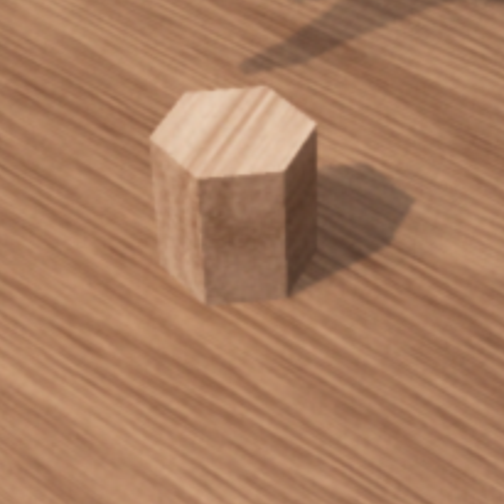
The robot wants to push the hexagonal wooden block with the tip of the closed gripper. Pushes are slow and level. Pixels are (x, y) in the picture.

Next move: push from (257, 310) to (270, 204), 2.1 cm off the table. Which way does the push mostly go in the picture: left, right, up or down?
up

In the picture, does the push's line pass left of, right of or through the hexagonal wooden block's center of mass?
Right of it

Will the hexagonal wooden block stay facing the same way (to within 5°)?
No
